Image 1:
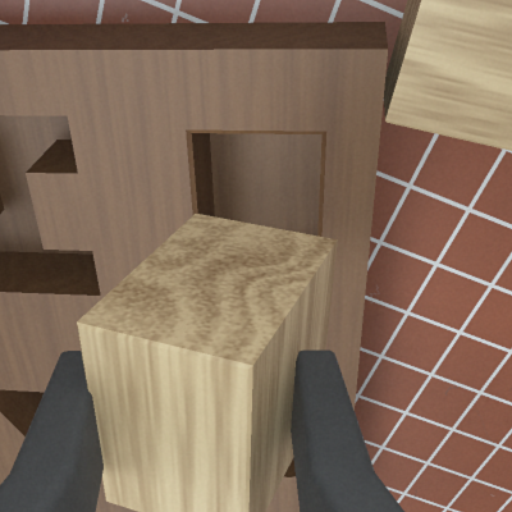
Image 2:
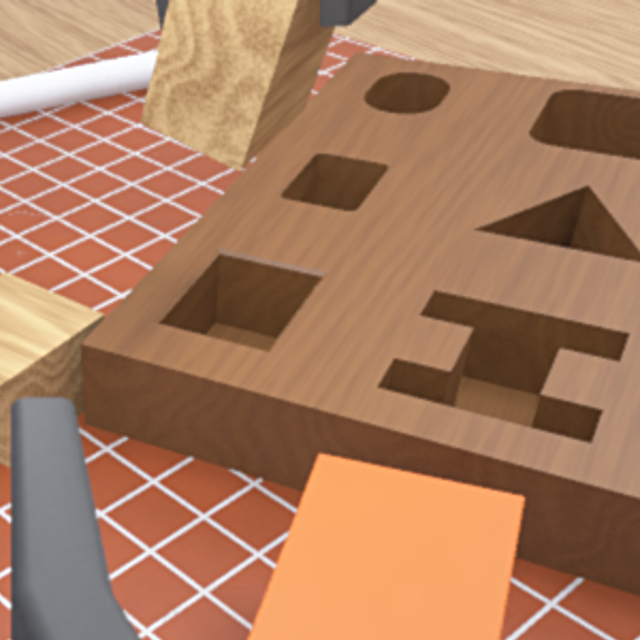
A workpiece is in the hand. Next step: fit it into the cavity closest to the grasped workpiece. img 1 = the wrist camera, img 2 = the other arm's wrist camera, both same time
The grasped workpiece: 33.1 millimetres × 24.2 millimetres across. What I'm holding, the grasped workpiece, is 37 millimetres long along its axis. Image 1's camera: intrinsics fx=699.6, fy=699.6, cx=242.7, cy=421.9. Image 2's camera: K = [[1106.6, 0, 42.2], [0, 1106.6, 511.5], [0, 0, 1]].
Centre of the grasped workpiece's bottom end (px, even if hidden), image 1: (262, 314)
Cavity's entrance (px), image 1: (257, 218)
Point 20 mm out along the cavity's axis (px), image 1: (246, 259)
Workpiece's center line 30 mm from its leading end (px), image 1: (189, 415)
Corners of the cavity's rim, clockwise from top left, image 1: (190, 134), (321, 136), (315, 291), (202, 287)
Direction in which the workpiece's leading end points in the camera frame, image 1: [0.37, -0.60, 0.71]
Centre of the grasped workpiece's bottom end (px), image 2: (224, 117)
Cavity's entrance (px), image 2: (242, 296)
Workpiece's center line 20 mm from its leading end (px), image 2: (251, 29)
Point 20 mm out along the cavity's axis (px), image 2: (247, 221)
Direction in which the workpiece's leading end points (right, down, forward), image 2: [-0.15, 0.62, 0.77]
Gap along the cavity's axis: 45 mm
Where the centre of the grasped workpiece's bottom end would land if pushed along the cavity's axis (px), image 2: (214, 296)
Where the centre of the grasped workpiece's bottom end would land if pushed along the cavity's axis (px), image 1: (283, 207)
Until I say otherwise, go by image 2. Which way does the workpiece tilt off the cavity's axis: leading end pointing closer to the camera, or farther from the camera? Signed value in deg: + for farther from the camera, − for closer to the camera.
7
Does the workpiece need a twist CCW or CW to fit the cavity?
It needs a 2° twist CCW.
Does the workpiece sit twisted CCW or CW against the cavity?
It sits twisted 2° CW.
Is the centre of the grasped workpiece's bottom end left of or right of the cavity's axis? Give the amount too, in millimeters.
Left, 7 mm
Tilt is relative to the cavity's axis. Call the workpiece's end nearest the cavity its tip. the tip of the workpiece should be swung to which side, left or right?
right
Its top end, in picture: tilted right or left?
right
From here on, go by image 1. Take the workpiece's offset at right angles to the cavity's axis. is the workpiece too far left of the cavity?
no
